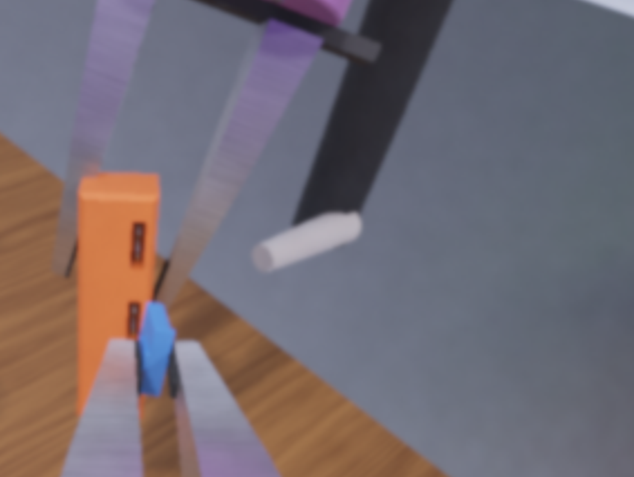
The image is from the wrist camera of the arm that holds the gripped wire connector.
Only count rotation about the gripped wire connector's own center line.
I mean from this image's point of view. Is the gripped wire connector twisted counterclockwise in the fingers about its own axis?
no
